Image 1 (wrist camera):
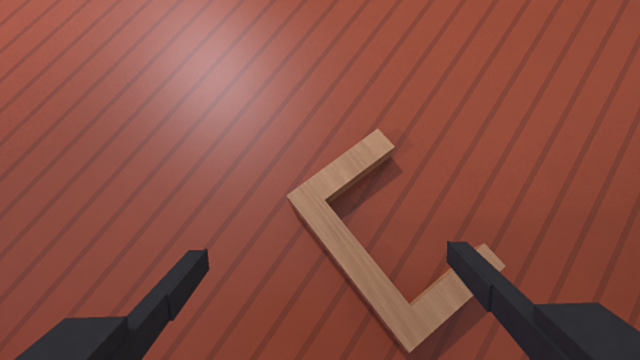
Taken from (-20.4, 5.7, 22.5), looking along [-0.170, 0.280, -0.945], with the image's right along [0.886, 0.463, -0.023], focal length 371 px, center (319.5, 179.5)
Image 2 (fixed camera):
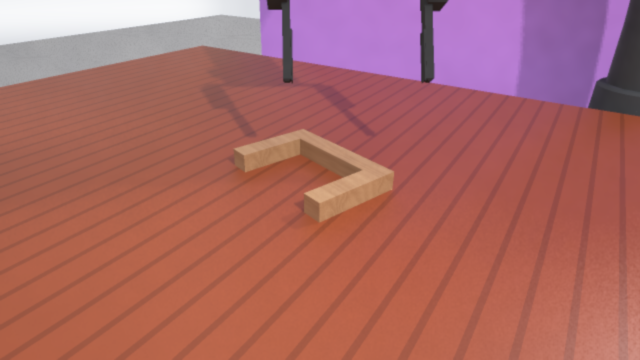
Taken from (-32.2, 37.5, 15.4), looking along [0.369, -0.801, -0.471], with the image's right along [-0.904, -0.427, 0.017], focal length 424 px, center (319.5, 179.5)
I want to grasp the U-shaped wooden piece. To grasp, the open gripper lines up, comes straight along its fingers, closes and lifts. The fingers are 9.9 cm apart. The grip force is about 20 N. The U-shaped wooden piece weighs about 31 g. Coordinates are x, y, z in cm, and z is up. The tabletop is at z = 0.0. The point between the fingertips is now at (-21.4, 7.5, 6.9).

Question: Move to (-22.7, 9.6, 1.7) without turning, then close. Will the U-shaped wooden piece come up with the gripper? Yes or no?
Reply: No
